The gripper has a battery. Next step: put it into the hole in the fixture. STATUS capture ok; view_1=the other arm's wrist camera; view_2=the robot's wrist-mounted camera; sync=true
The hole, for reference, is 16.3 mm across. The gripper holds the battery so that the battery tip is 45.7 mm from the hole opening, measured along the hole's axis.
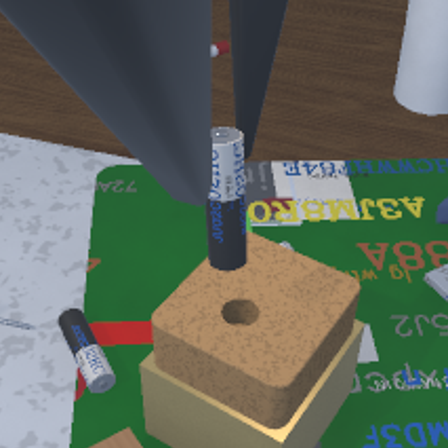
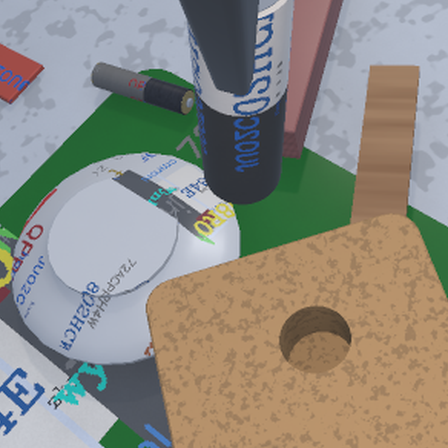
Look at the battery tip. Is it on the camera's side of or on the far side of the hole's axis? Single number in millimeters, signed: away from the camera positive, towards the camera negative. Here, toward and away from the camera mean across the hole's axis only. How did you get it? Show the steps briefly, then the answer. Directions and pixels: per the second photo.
The second photo: tip at x=242, y=171, hole at x=314, y=338
The first photo: tip at x=228, y=261, hole at x=240, y=312
Let g be the gap along the axis, d the offset away from the second photo's camera, and s the offset to the right in the second photo
s ≈ -4.2 mm
In the second photo it looks 33.1 mm out along the axis: 0.37 g + 0.93 d + 0.03 s = 33.1
In the first photo it looks 18.6 mm out along the axis: 0.68 g - 0.63 d + 0.37 s = 18.6
Solving: g = 45.8 mm, d = 17.5 mm
=> 17.5

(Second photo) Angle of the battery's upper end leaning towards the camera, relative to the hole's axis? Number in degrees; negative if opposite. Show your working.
Tip at x=242, y=171
20 mm back along its center line: x=241, y=109
If it were straight, that would be at x=220, y=103
The difference has a component of 11.0 px towards the camera
At about 4.85 px/mm, that's 11.0 / 4.85 = 2.3 mm
Its upper end leans asin(2.3 / 20) = 7° that way, so its tip points away from the camera
=> 7

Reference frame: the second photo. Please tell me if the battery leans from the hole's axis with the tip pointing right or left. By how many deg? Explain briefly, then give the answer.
Tip at x=242, y=171
20 mm back along its center line: x=241, y=109
If it were straight, that would be at x=220, y=103
The difference has a component of 18.5 px right
At about 6.2 px/mm, that's 18.5 / 6.2 = 3.0 mm
Its upper end leans asin(3.0 / 20) = 9° that way, so its tip points left
=> left, 9°

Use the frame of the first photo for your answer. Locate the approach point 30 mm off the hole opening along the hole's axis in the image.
x=242, y=260

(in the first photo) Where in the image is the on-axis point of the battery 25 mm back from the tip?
x=225, y=201

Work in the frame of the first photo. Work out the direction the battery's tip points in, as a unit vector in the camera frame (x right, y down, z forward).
[0.03, 0.84, 0.54]

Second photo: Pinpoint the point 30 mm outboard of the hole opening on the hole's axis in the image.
x=299, y=281

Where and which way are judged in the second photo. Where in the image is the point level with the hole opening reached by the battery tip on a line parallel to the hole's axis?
x=277, y=278

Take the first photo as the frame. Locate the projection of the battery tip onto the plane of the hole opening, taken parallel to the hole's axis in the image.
x=226, y=342

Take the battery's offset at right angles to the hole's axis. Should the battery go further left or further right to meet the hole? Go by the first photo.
right

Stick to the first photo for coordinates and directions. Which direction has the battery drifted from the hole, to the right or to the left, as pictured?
It has drifted to the left.
